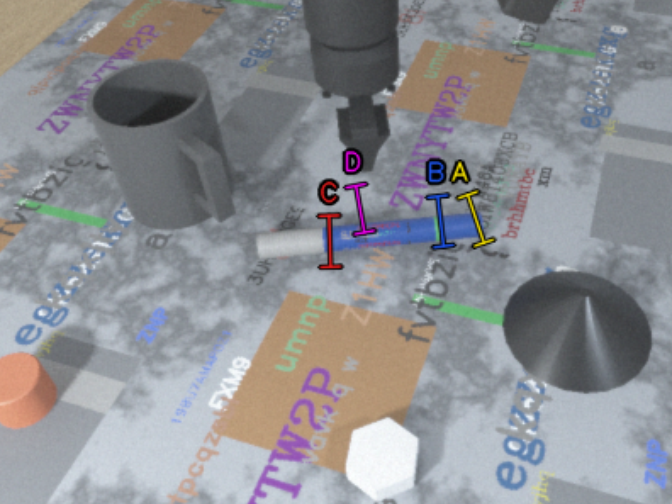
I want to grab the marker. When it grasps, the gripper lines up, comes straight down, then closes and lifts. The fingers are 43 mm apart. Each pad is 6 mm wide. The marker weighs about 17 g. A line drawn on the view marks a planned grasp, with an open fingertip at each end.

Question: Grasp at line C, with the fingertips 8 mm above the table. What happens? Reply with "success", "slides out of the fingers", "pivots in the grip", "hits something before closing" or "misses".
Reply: success
